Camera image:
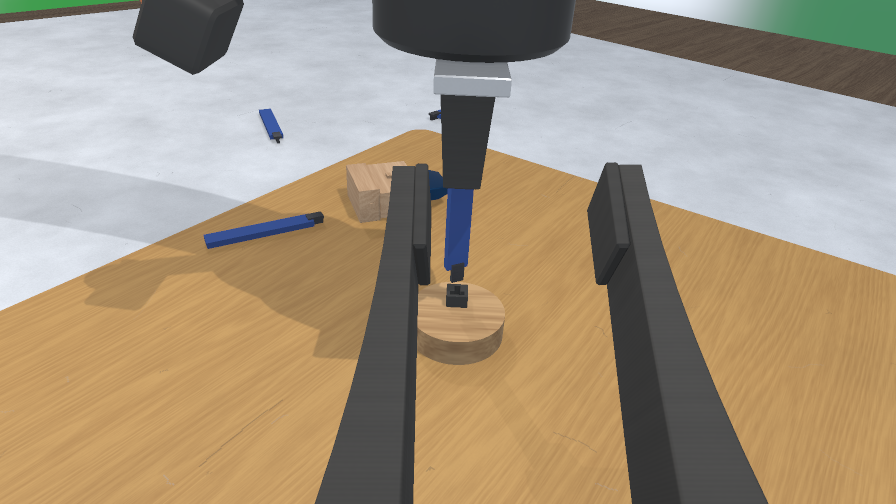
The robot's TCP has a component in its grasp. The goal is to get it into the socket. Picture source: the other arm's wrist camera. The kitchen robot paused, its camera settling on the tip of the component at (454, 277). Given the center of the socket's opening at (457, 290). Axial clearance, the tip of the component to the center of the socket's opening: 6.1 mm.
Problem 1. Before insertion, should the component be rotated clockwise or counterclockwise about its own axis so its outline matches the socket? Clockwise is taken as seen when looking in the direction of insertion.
Clockwise
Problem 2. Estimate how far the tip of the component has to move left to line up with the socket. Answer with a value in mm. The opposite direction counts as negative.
-1.6
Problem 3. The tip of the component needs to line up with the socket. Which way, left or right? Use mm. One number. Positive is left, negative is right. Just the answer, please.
-1.6
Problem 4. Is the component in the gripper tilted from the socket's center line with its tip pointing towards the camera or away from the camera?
Away
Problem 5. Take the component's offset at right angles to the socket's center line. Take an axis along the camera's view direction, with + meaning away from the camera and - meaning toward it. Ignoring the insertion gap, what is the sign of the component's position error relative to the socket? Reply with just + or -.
+
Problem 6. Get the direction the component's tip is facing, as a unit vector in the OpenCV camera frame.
[-0.04, 0.81, 0.59]
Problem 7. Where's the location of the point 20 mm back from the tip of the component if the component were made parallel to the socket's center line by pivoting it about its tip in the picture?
(457, 242)
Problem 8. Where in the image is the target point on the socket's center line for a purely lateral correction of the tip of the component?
(458, 280)
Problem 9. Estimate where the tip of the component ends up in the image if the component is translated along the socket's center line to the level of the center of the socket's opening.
(454, 288)
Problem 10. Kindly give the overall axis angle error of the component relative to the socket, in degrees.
4.3
